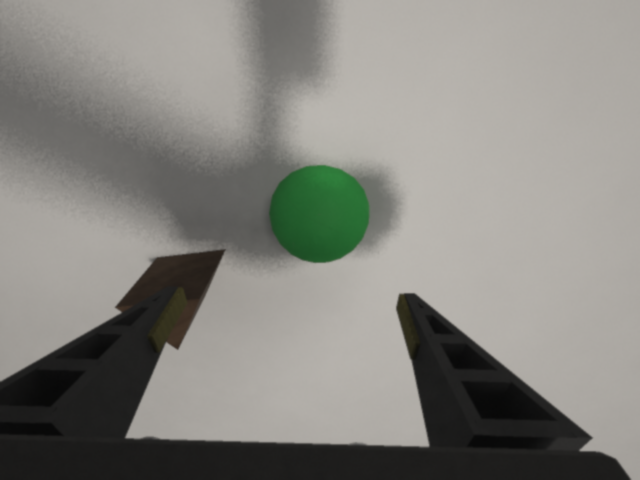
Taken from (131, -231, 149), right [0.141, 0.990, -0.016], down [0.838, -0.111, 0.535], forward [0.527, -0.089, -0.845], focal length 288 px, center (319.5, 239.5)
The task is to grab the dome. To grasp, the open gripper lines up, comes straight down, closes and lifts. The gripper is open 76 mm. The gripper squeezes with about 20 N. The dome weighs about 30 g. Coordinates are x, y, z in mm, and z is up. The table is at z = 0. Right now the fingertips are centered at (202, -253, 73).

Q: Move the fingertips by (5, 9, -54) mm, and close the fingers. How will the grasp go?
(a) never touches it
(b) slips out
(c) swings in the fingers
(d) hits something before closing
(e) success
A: b

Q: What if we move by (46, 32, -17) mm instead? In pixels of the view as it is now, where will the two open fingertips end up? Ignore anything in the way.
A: (299, 332) and (456, 337)

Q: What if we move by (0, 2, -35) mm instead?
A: (221, 242) and (386, 246)
